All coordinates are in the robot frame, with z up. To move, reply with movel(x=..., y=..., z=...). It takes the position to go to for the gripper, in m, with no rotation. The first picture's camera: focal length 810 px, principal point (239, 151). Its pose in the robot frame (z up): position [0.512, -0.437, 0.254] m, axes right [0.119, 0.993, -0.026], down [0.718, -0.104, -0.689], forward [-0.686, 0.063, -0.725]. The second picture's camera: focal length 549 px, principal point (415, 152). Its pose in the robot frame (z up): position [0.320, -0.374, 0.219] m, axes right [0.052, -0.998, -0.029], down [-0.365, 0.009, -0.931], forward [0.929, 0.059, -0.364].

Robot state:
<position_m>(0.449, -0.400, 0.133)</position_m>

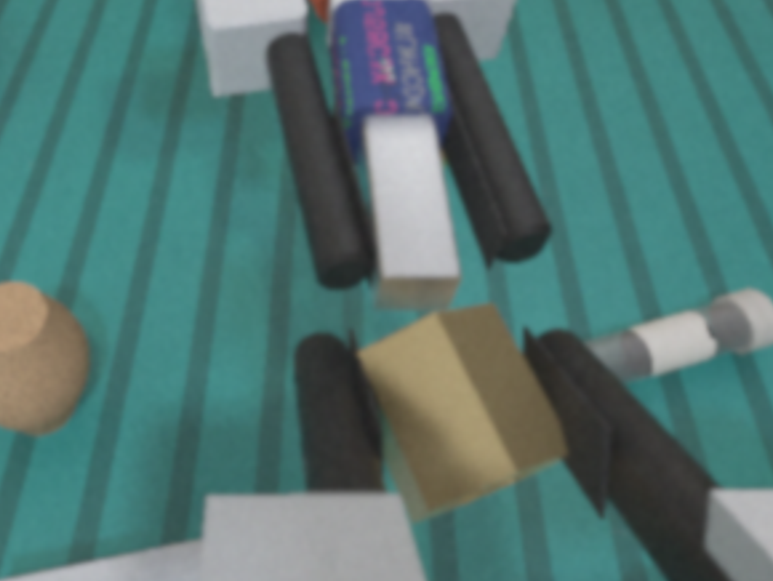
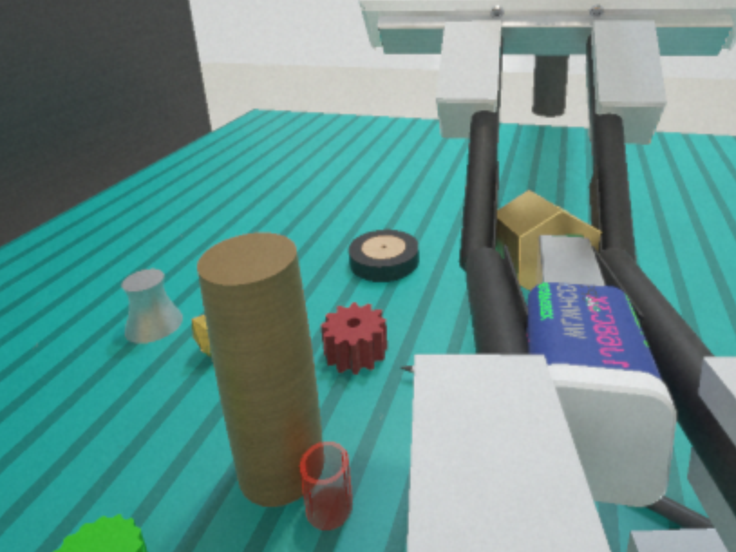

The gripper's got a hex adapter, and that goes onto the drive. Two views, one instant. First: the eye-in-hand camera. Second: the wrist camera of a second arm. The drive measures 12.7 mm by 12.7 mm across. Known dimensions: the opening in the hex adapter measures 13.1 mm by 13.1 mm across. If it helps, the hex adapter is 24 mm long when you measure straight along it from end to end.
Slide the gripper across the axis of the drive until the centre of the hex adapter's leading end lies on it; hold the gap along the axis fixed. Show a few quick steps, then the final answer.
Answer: Now at (0.449, -0.400, 0.133)
Move by (0.000, 0.000, 0.003)
x: 0.449 + 0.000 = 0.449
y: -0.400 + 0.000 = -0.400
z: 0.133 + 0.003 = 0.136
So: movel(x=0.449, y=-0.400, z=0.136)
